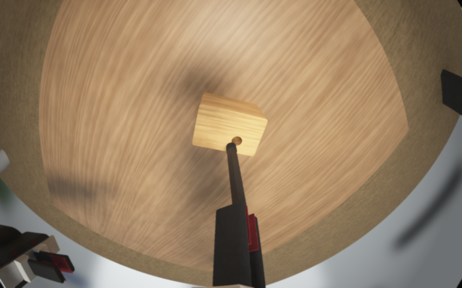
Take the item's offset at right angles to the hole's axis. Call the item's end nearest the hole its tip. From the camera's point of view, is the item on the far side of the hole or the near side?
The far side
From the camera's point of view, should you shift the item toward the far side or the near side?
The near side
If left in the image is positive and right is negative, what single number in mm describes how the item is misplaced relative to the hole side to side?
+6.4 mm
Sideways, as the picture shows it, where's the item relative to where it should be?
Too far left
